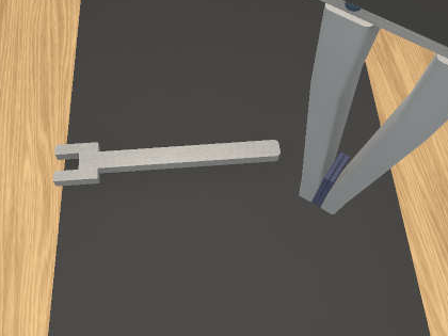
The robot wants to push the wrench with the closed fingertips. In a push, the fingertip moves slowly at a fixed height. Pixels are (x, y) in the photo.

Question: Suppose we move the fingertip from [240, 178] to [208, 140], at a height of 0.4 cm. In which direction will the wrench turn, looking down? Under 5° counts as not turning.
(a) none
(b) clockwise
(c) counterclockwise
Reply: c
